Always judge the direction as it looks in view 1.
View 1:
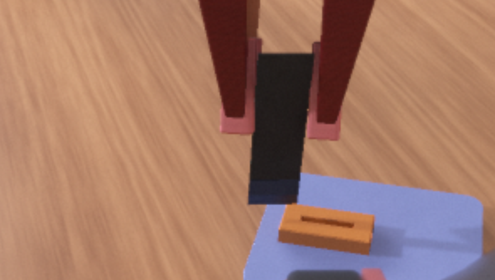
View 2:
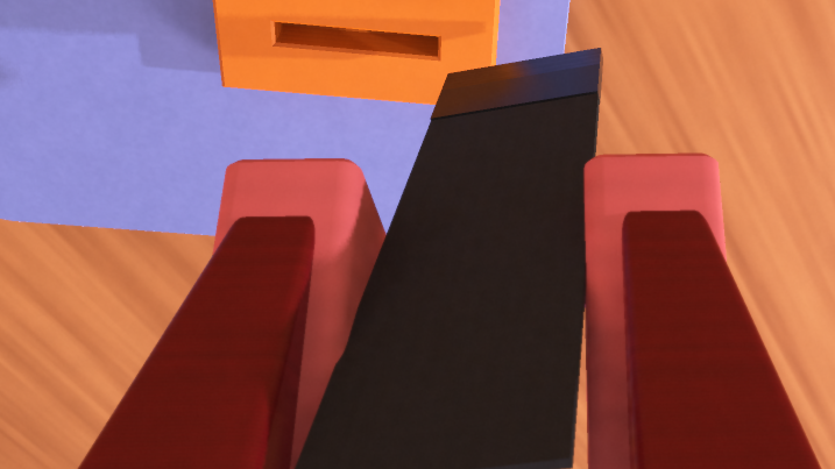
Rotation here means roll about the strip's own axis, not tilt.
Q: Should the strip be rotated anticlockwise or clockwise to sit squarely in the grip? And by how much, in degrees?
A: Clockwise, 11°
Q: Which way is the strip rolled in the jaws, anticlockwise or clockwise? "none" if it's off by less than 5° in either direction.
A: Anticlockwise
